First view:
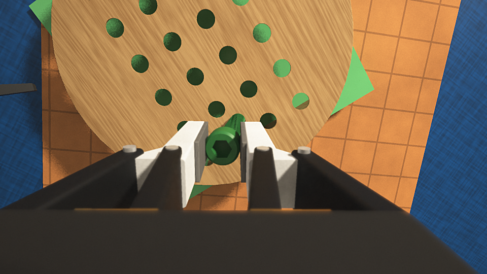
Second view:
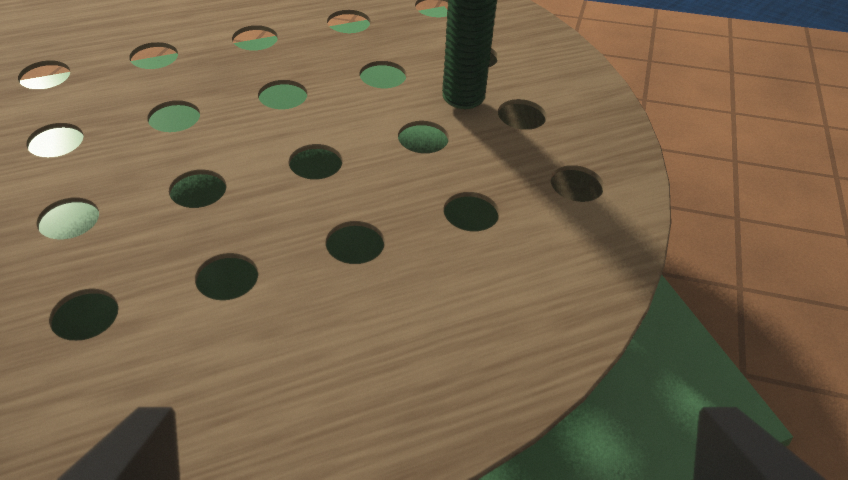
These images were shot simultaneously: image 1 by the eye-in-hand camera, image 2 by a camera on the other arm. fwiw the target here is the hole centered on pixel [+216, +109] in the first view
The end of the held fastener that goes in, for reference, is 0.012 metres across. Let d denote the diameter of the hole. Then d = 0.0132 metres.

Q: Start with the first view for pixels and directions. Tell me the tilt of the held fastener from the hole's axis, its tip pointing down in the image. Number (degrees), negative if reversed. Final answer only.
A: 0

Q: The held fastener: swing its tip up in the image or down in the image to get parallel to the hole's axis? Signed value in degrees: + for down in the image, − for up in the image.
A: 0

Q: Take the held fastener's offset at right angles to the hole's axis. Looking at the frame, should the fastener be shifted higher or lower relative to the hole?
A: Higher

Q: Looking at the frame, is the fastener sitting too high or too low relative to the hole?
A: Too low
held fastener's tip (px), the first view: [238, 120]
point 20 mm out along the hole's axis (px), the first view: [214, 114]
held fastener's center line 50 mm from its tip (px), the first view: [228, 136]
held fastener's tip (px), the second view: [463, 95]
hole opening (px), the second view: [423, 136]
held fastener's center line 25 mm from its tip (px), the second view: [470, 19]
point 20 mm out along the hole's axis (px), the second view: [428, 71]
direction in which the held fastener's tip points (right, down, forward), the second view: [-0.03, 0.60, 0.80]
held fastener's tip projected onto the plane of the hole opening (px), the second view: [462, 103]
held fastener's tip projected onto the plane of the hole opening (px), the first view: [238, 120]
